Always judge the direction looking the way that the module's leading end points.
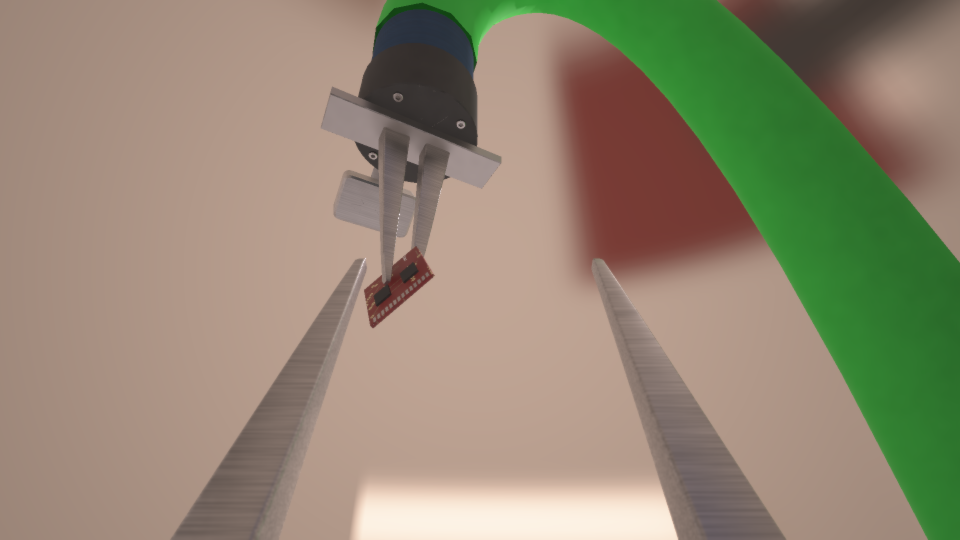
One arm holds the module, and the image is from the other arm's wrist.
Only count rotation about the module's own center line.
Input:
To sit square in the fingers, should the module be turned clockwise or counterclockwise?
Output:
Clockwise
